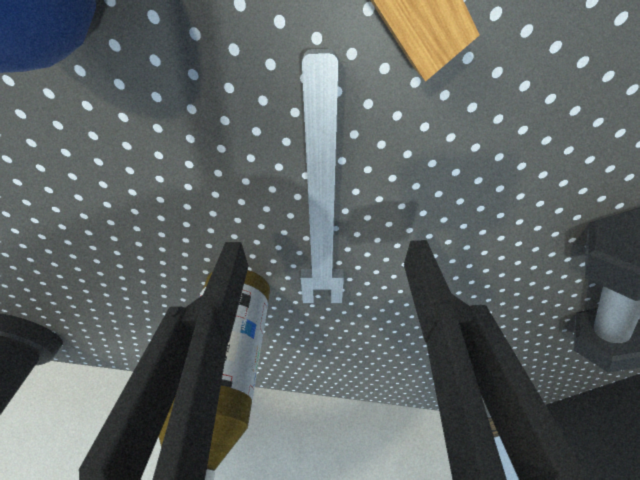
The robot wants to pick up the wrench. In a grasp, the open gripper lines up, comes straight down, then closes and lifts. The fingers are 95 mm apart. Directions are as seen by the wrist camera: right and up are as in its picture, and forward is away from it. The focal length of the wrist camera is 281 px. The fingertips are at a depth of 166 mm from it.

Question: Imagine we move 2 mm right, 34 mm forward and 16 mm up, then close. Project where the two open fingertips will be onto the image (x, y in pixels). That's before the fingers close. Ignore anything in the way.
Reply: (261, 229) and (394, 227)

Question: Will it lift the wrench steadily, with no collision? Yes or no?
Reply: Yes

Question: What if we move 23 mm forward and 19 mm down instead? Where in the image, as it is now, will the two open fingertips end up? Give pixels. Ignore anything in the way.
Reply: (254, 281) and (396, 280)

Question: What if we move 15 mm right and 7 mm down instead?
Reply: (270, 266) and (431, 265)

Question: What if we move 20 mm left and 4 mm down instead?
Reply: (211, 261) and (372, 260)

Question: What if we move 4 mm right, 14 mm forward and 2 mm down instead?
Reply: (256, 256) and (405, 254)

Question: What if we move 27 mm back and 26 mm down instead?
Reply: (230, 309) and (423, 308)

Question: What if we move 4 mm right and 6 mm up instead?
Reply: (252, 244) and (414, 242)
